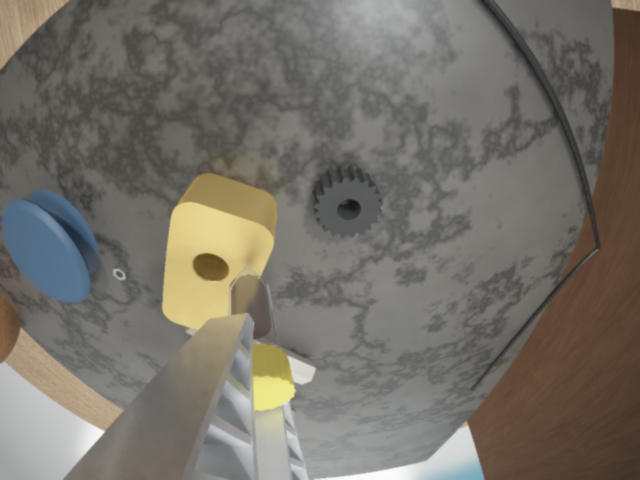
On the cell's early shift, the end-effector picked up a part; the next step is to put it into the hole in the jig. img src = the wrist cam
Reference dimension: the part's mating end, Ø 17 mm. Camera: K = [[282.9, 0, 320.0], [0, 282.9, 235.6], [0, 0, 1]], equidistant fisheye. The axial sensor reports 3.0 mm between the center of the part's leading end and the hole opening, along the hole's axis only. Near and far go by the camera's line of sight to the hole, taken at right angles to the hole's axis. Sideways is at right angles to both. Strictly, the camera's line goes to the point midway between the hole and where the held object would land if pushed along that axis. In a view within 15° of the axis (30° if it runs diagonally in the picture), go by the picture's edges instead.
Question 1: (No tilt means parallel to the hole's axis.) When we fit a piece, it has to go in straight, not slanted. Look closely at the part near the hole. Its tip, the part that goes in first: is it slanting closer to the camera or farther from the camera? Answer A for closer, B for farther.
B

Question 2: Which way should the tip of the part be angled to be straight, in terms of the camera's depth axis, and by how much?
Toward the camera, 9°

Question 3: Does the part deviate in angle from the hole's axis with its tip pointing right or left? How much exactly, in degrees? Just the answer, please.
7° left

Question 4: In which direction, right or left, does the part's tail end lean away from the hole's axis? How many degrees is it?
7° right

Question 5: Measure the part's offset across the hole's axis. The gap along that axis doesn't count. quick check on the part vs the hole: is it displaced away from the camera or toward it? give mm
toward the camera, 9 mm

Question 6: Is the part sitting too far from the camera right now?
No

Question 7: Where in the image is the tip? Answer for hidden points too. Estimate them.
[247, 269]

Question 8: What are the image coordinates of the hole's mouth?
[210, 268]

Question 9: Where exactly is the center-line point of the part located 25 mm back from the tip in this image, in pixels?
[250, 308]

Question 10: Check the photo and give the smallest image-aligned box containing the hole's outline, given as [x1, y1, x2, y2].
[192, 253, 228, 282]

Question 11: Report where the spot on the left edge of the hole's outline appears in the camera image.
[192, 263]

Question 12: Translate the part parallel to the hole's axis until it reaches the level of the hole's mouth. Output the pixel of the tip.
[248, 264]

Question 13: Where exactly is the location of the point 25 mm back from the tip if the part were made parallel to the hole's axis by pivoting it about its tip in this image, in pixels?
[240, 313]

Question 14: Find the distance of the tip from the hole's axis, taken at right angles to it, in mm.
19
